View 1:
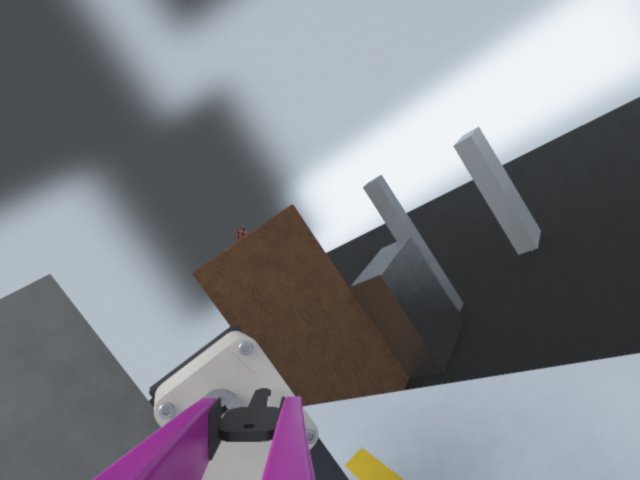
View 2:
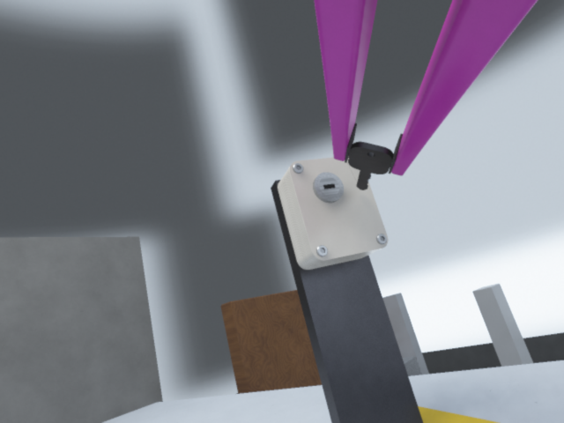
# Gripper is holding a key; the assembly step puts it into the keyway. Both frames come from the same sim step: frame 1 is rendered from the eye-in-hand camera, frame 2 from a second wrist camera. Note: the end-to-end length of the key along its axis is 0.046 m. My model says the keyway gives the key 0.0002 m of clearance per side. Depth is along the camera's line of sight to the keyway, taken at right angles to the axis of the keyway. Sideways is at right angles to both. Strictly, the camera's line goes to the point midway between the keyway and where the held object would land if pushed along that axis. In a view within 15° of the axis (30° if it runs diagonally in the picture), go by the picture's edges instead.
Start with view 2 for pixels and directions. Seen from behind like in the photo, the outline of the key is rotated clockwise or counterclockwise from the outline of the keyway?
clockwise

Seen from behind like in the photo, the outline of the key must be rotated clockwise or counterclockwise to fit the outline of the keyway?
counterclockwise

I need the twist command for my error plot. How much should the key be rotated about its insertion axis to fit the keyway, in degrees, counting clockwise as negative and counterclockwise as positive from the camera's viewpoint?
34°

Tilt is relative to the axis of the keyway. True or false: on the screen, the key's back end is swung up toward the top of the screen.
True

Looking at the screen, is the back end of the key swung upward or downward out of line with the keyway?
upward

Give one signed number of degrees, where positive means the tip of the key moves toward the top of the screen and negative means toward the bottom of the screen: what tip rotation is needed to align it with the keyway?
16

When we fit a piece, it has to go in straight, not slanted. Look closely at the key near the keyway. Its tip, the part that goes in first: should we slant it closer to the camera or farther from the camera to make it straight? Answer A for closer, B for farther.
A

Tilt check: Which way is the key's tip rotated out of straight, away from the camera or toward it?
The tip is rotated 14° away from the camera.

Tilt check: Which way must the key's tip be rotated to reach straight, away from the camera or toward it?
The tip must be rotated 14° toward the camera.

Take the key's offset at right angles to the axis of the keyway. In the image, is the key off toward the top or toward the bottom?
Bottom

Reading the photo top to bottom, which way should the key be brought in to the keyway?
Toward the top

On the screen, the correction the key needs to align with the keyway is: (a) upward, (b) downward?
(a) upward

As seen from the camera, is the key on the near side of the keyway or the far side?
far
